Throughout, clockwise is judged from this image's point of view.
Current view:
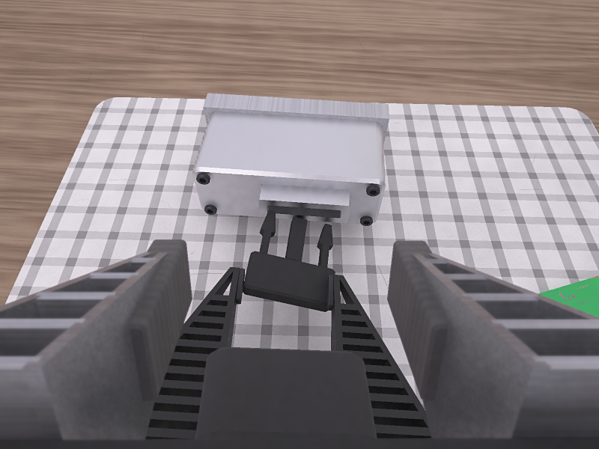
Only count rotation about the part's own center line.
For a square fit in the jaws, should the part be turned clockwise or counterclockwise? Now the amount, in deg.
9.3 degrees counterclockwise
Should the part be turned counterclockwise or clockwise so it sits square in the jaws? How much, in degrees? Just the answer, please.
9.3 degrees counterclockwise
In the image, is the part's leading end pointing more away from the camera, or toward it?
away
